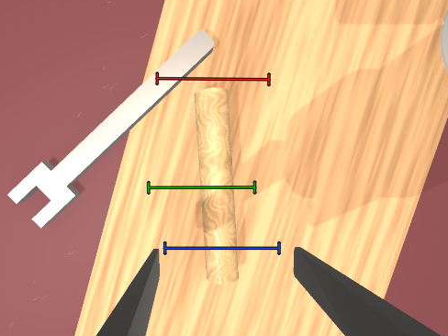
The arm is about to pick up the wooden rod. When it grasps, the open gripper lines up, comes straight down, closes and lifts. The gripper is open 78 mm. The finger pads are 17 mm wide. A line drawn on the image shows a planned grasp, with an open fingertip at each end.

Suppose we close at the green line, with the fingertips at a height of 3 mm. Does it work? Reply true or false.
true
